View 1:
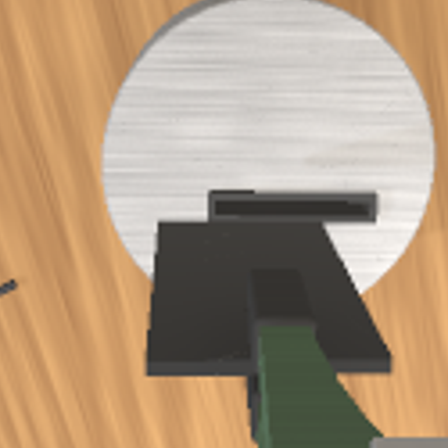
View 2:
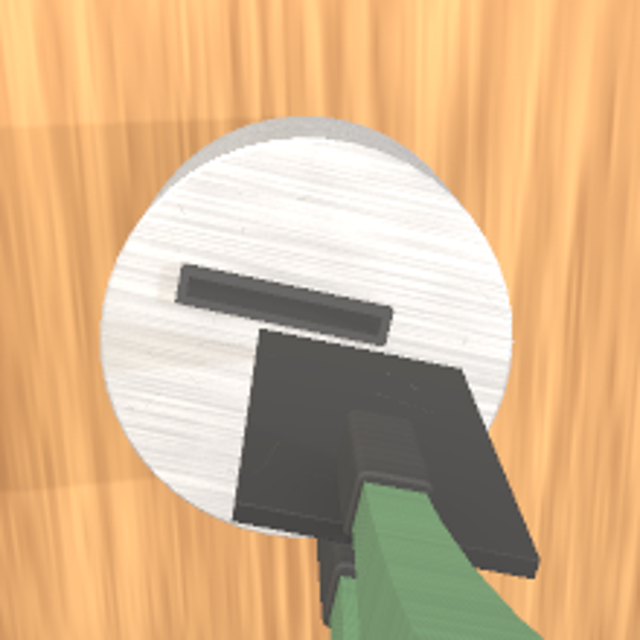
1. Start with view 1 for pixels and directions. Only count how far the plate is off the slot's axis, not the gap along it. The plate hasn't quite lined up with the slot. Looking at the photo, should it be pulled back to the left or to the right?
It should be pulled back to the right.
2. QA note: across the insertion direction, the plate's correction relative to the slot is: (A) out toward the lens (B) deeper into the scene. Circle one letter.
B
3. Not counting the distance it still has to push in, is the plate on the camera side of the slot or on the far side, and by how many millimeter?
On the camera side, 6.1 mm.
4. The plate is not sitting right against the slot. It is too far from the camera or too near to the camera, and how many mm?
Too near to the camera, by 6.1 mm.
